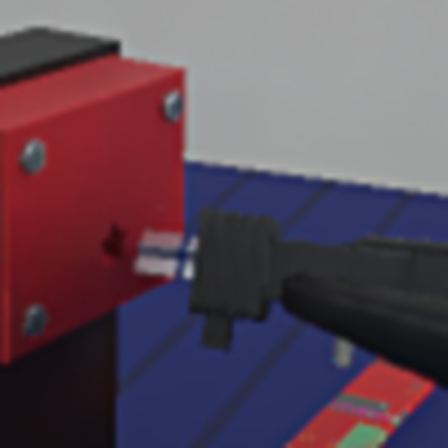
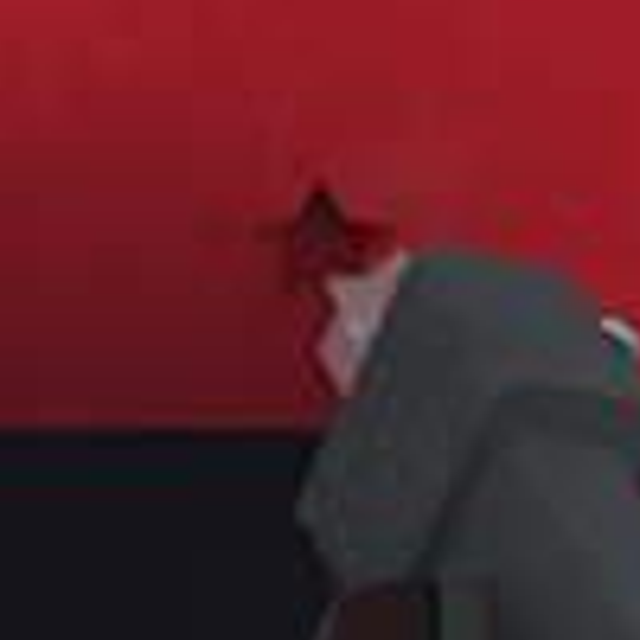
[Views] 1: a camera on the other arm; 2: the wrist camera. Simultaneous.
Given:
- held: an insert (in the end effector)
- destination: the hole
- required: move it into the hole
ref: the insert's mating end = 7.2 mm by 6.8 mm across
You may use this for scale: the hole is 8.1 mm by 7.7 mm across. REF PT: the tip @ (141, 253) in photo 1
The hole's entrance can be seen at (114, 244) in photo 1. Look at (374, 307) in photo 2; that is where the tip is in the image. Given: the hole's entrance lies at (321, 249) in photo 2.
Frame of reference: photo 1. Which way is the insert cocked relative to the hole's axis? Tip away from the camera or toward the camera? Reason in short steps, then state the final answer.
If it were straight, the insert would be seen about 57° from end-on
It's seen about 75° from end-on
Its back end leans 75 - 57 = 18° away from the camera, so its tip points toward the camera
Answer: Toward

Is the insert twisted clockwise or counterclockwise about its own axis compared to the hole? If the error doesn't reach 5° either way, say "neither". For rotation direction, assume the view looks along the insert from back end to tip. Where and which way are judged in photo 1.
Clockwise

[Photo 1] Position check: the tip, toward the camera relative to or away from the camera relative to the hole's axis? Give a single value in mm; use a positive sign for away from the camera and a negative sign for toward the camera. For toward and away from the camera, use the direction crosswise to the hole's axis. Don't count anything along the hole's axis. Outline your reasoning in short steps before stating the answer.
Photo 1: tip at (141, 253), hole at (114, 244)
Photo 2: tip at (374, 307), hole at (321, 249)
Let g be the gap along the axis, d the offset away from photo 1's camera, and s the offset downward in photo 1
s ≈ 0.2 mm
In photo 1 it looks 4.8 mm out along the axis: 0.83 g + 0.56 d = 4.8
In photo 2 it looks 3.1 mm across the axis (right is positive): 0.94 d - 0.33 s = 3.1
Solving: g = 3.5 mm, d = 3.4 mm
Answer: +3.4

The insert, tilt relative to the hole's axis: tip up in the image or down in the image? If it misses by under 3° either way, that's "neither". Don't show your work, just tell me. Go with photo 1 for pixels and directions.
Down
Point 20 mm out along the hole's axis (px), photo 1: (215, 271)
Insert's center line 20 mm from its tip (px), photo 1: (260, 268)
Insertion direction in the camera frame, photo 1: [-0.77, -0.17, 0.61]
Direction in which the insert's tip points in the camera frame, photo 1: [-0.94, -0.10, 0.32]
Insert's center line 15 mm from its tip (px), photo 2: (472, 457)
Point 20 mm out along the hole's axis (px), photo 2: (305, 454)
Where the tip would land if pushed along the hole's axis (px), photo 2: (376, 274)
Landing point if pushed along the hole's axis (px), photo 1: (124, 248)
